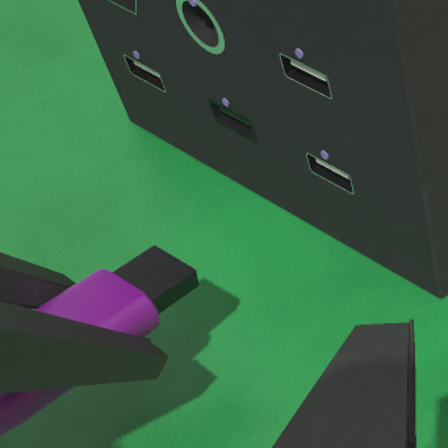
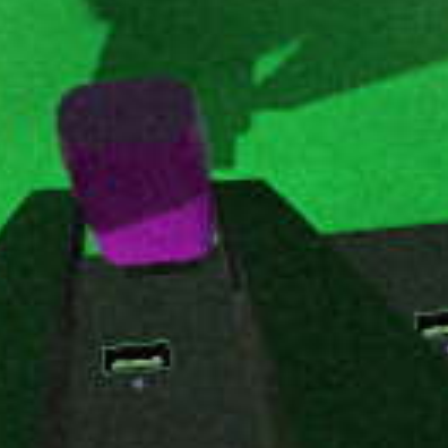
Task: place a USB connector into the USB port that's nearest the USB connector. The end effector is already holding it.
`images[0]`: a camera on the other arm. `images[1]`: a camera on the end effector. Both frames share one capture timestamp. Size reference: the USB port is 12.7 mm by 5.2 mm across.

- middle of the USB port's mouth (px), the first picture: (330, 173)
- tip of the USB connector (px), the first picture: (177, 264)
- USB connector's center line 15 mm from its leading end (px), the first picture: (117, 305)
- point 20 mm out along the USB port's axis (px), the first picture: (263, 228)
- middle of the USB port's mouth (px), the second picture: (136, 357)
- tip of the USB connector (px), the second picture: (162, 261)
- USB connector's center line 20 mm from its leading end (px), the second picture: (150, 213)
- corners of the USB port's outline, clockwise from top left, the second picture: (102, 348), (168, 342), (170, 366), (104, 373)
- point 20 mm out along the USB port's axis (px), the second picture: (127, 312)
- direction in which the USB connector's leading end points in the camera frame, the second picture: [0.03, 0.37, 0.93]
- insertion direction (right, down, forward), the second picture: [0.00, 0.51, 0.86]
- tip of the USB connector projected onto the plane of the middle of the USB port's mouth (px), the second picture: (172, 354)
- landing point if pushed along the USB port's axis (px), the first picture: (306, 160)
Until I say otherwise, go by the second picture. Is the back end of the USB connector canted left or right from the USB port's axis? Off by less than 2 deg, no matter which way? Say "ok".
left
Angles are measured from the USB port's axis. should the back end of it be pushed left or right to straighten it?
right
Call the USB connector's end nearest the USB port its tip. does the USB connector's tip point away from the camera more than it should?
yes
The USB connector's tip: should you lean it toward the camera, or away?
toward
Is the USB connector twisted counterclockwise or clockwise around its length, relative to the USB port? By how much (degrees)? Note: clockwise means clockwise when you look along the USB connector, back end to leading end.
2 deg clockwise
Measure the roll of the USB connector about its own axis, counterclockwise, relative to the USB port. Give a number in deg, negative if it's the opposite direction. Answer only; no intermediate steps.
-2
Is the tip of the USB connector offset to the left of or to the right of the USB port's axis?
right
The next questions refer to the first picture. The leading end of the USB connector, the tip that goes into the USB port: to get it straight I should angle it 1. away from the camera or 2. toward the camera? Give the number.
2
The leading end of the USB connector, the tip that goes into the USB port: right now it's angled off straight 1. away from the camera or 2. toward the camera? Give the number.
1
